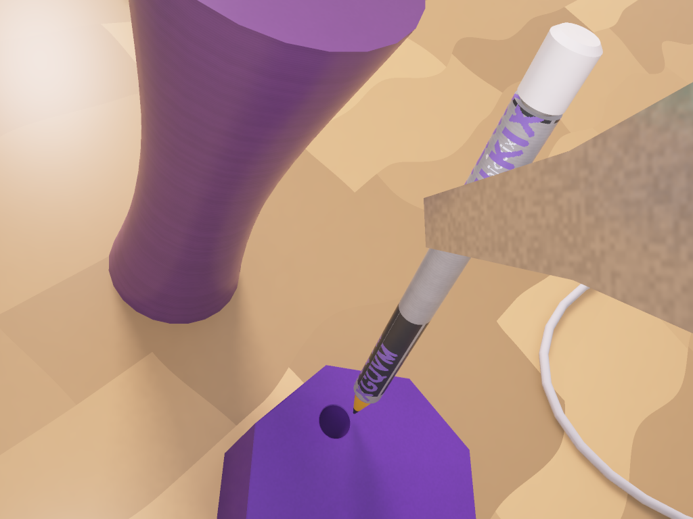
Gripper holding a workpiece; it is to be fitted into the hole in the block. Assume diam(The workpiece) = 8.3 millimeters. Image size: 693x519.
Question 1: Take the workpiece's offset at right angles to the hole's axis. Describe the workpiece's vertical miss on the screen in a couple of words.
Too far up
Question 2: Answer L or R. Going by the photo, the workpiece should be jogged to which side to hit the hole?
L
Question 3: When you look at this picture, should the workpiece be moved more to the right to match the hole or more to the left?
left
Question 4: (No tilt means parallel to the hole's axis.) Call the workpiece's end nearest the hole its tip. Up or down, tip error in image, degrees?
Down 10°
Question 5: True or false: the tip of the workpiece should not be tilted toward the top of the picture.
False
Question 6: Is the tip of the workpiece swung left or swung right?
It's swung right.
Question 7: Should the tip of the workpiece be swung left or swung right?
It should be swung left.
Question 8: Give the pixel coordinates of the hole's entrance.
(335, 421)
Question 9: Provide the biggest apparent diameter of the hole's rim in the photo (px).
34 px
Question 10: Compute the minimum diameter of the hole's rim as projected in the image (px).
30 px
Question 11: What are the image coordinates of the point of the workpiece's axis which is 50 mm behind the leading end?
(412, 314)
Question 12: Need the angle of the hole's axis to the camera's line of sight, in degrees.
26°
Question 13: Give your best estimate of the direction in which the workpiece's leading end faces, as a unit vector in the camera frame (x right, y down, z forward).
[-0.26, 0.64, 0.72]
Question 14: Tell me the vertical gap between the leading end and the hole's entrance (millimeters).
2 mm
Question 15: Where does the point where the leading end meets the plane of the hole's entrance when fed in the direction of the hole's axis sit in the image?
(351, 414)
